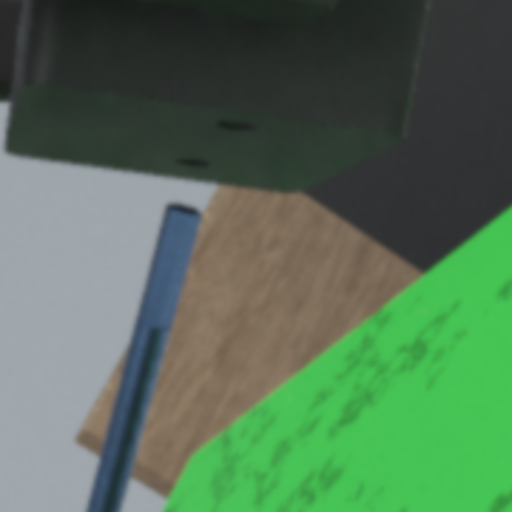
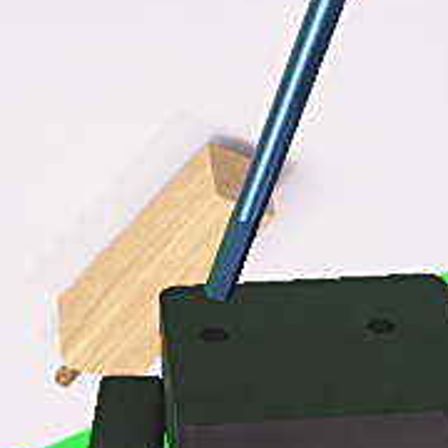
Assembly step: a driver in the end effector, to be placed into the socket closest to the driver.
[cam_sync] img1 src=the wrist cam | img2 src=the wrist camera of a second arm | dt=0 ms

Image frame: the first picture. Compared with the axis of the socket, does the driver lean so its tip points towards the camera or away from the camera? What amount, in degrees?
Towards, 17.2 deg
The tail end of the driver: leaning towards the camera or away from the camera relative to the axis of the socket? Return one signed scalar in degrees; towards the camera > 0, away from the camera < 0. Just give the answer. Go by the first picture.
-17.2
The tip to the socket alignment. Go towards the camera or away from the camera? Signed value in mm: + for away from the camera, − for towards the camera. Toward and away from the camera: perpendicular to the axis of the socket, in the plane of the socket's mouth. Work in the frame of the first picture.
0.5
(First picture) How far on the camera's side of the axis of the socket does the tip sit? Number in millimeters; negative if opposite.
0.5
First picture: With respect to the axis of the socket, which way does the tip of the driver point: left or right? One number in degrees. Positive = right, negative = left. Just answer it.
6.8
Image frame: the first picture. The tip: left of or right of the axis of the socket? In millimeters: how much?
Left, 3.3 mm
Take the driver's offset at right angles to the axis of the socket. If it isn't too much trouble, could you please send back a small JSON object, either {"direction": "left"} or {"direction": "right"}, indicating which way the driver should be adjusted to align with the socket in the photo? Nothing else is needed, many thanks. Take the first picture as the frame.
{"direction": "right"}
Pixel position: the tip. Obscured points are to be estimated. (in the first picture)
[184, 207]
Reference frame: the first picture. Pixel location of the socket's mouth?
[237, 126]
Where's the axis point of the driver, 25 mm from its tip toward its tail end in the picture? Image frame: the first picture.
[112, 478]
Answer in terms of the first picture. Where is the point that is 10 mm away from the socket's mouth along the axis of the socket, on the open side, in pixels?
[217, 250]
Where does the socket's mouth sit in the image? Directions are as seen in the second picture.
[213, 335]
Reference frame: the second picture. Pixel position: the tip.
[217, 295]
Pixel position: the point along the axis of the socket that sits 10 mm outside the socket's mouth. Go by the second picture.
[213, 256]
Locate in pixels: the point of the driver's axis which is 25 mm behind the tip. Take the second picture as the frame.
[297, 81]
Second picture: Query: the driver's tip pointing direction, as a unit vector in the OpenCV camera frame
[-0.32, 0.77, 0.55]
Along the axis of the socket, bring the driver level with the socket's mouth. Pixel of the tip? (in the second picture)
[217, 349]
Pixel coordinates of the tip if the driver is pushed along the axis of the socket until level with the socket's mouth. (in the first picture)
[198, 120]
